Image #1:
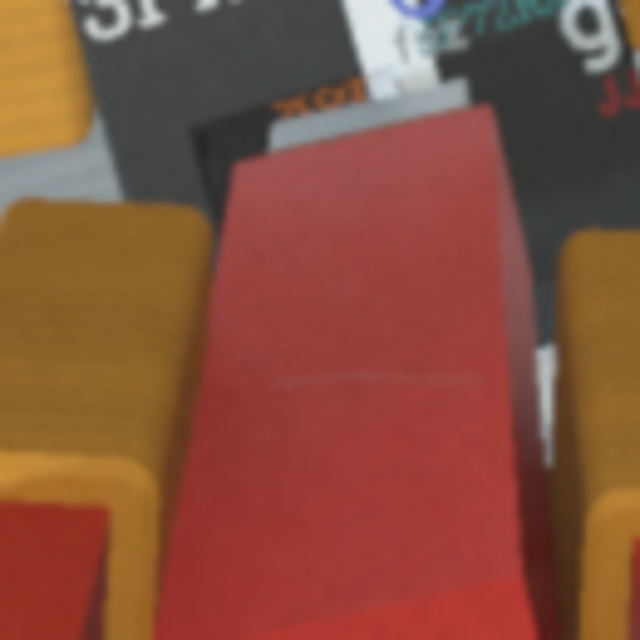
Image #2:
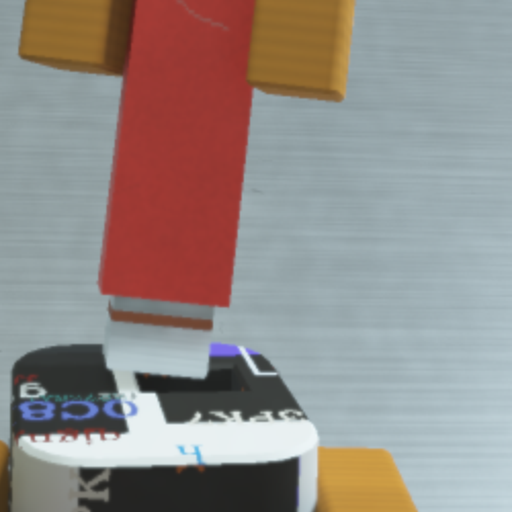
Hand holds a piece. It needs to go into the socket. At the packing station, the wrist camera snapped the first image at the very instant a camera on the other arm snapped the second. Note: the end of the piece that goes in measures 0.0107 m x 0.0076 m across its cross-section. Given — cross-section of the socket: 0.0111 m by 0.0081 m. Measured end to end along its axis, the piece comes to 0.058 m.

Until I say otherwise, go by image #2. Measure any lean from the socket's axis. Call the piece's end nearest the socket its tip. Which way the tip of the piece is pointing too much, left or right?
It points too much to the left.
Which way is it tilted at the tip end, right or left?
left
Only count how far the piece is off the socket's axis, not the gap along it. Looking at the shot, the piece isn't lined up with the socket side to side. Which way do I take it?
Right
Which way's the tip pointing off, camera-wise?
Toward the camera.
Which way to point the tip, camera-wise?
Away from the camera.
